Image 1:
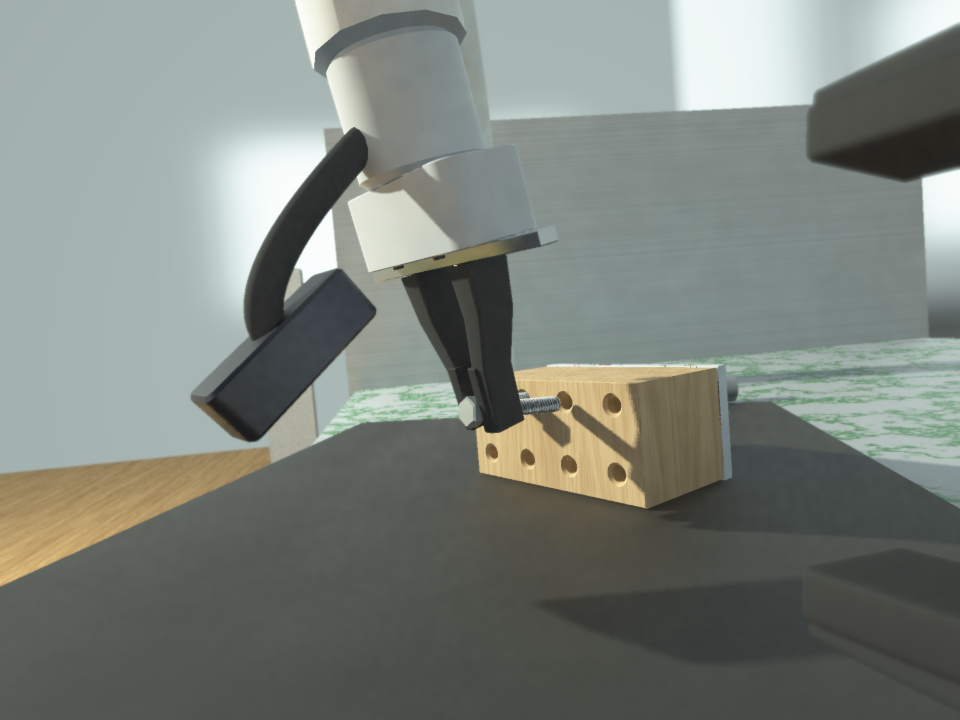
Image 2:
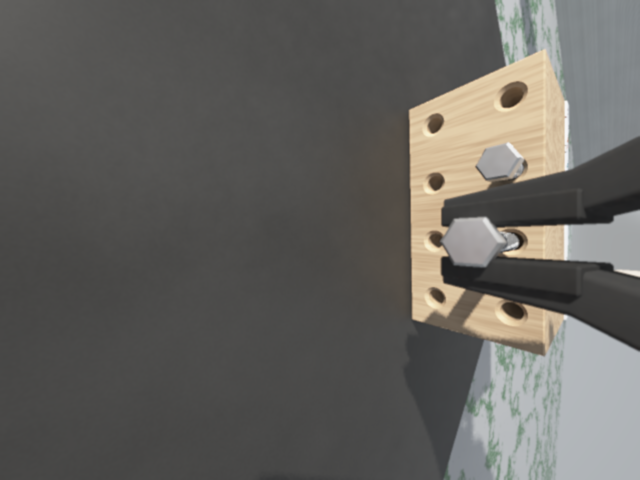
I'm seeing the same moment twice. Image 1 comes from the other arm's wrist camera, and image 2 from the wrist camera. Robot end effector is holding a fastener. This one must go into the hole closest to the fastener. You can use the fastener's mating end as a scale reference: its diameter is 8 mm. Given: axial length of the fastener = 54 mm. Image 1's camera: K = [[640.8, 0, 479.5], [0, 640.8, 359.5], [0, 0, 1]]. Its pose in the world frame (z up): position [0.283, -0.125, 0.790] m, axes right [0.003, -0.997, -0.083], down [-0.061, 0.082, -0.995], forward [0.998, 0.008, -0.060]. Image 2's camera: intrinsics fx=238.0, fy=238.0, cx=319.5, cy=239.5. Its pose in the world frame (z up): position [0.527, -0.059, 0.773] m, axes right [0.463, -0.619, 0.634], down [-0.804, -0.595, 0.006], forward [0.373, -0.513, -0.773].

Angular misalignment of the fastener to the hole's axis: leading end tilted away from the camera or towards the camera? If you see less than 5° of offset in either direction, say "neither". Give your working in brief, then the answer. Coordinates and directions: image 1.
If it were straight, the fastener would be seen about 46° from end-on
It's seen about 48° from end-on
Its rear end leans 48 - 46 = 2° away from the camera, so its leading end points towards the camera
Answer: neither
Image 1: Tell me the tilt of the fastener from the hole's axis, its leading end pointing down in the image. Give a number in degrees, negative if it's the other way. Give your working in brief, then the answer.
Leading end at (555, 403)
50 mm back along its center line: (473, 411)
If it were straight, that would be at (476, 420)
The difference has a component of 8.8 px up in the image
At about 2.23 px/mm, that's 8.8 / 2.23 = 3.9 mm
Its rear end leans asin(3.9 / 50) = 4° that way, so its leading end points down in the image
Answer: 4
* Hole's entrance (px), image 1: (564, 402)
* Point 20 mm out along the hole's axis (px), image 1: (535, 408)
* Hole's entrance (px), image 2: (510, 241)
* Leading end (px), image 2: (506, 242)
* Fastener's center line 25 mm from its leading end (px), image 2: (493, 242)
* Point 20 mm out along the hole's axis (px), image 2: (496, 244)
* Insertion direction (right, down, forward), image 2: [0.77, -0.04, 0.63]
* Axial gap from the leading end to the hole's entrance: 5.9 mm
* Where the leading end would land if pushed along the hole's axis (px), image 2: (510, 241)
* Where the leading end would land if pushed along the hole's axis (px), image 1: (564, 402)
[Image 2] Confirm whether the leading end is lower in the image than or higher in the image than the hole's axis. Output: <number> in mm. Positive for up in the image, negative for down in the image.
0.0
